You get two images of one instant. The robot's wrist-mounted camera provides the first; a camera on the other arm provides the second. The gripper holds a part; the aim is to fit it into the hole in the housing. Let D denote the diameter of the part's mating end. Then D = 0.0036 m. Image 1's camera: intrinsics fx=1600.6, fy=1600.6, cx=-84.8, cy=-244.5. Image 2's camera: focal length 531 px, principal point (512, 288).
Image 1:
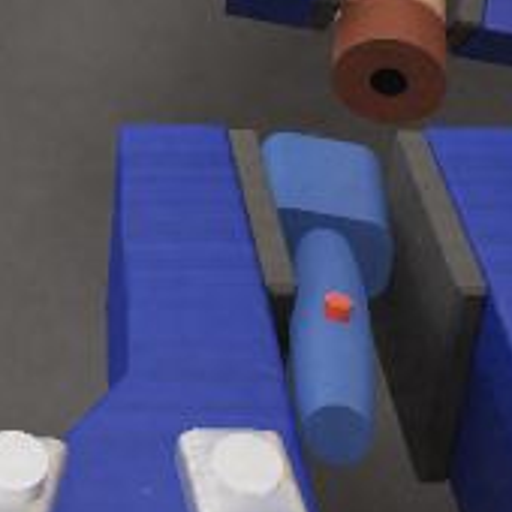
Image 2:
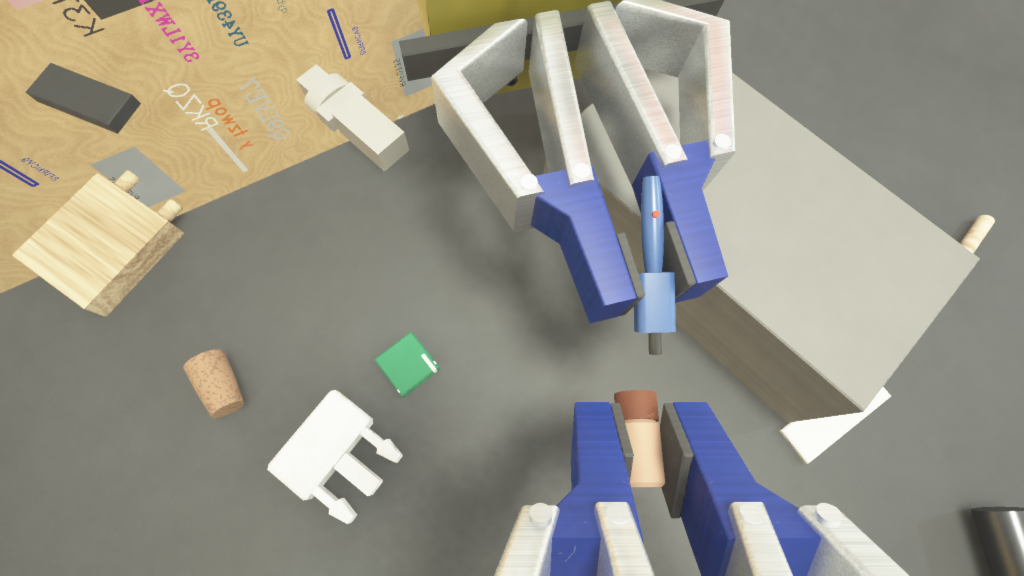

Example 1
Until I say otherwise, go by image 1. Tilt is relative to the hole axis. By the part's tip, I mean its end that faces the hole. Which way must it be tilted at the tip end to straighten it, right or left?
right
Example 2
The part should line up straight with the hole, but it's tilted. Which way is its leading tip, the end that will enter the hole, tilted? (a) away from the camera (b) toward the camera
a
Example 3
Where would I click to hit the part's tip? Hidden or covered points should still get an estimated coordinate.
(315, 146)
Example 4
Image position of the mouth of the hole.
(388, 82)
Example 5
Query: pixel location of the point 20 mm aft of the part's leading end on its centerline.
(322, 238)
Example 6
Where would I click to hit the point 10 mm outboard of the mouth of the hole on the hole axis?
(387, 150)
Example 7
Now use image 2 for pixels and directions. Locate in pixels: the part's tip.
(655, 354)
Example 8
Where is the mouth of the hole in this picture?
(635, 393)
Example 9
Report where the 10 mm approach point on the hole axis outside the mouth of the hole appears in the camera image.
(632, 357)
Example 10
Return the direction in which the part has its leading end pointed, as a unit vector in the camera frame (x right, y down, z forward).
[0.02, 1.00, 0.01]
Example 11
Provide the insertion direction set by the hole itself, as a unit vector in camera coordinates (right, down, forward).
[0.00, 0.93, -0.36]
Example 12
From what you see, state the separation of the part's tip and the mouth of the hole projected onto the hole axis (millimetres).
11.2
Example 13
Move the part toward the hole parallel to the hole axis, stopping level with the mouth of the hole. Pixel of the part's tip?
(659, 393)
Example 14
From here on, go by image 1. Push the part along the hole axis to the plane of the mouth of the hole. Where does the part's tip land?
(321, 70)
